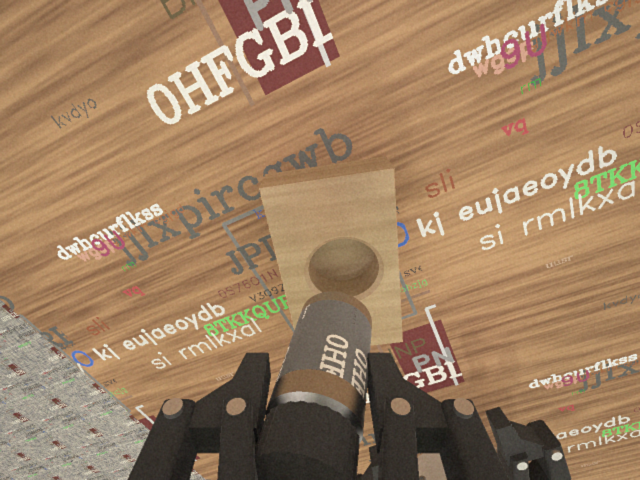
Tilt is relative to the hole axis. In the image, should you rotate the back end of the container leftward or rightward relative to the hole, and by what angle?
Rightward, 11°

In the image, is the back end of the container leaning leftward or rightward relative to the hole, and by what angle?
Leftward, 11°

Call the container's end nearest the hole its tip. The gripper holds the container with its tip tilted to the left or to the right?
The tip is tilted to the right.

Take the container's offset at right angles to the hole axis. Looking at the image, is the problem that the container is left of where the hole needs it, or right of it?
It's left of it.

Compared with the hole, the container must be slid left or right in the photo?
Right
